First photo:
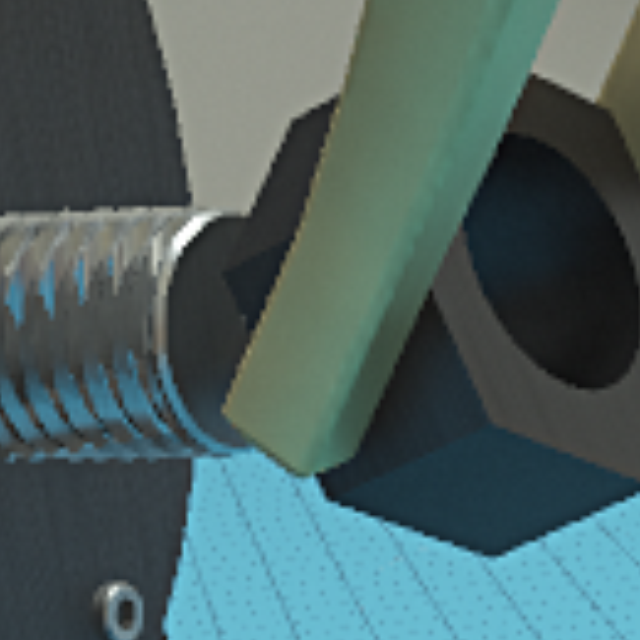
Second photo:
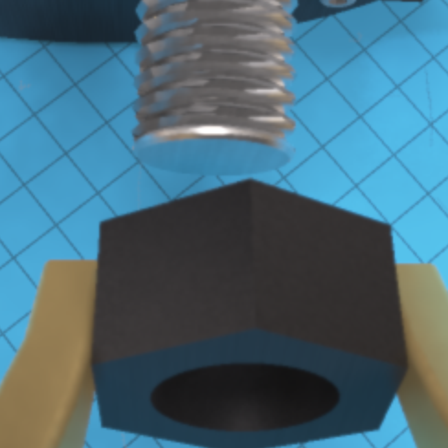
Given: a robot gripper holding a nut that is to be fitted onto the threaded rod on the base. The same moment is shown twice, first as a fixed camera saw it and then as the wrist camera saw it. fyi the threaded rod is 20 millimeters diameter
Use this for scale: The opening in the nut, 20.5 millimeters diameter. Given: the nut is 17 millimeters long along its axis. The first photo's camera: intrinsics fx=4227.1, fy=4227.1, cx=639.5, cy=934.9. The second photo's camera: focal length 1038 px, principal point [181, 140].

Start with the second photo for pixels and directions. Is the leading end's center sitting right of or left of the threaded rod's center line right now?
right

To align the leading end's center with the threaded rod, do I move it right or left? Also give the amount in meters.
left, 0.0036 m

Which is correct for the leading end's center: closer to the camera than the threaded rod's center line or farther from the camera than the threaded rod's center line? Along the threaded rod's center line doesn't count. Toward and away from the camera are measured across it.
farther

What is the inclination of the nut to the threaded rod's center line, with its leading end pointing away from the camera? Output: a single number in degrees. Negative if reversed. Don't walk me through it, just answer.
20

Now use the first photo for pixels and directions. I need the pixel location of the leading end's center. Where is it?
[389, 342]

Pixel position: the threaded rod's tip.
[237, 331]

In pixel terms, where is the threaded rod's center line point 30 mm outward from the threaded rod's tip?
[556, 322]

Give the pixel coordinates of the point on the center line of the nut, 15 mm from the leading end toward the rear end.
[534, 271]

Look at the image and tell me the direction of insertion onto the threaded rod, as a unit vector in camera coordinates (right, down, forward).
[-0.84, -0.05, 0.54]

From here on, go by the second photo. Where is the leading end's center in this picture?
[240, 260]

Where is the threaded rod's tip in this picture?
[213, 158]

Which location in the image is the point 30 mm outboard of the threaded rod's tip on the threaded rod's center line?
[206, 419]

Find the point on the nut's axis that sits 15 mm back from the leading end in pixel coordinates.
[244, 382]

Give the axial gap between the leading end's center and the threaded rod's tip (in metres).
0.0118 m

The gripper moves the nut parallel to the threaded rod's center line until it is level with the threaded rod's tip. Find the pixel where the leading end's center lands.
[242, 163]

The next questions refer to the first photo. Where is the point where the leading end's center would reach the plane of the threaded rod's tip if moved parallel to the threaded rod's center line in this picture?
[268, 345]
